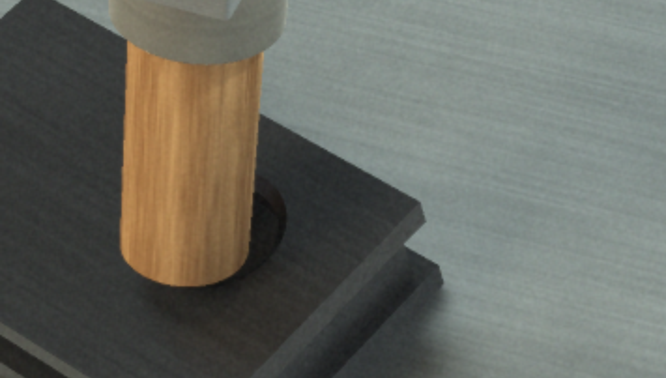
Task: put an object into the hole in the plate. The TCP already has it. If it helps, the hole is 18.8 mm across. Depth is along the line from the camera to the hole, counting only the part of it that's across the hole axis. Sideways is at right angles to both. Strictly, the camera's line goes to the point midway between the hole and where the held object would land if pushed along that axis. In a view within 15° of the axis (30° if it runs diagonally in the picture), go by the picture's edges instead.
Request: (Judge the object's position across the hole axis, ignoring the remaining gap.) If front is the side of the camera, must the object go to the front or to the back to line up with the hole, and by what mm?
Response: To the back, 4.1 mm.
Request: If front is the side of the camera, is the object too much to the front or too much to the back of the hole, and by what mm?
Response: Too much to the front, 4.1 mm.
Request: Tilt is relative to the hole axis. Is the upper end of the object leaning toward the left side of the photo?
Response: No
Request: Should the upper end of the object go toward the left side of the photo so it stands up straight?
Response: Yes
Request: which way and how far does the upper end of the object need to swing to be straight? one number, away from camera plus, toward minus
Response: -6°
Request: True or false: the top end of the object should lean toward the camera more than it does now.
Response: True
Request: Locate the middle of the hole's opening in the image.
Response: (210, 227)
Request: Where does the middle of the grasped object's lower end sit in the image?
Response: (184, 245)
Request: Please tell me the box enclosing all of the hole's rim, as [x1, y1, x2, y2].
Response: [146, 177, 275, 279]
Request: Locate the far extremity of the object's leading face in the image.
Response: (166, 206)
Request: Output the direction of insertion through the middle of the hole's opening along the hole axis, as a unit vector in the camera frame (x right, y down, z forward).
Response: [0.07, 0.59, 0.81]
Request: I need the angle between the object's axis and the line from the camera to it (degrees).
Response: 50 deg
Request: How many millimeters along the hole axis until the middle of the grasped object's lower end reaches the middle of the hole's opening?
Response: 3.2 mm
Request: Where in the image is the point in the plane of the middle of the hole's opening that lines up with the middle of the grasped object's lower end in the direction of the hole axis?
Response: (190, 258)
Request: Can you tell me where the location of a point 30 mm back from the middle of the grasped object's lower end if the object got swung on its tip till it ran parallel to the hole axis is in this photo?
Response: (127, 108)
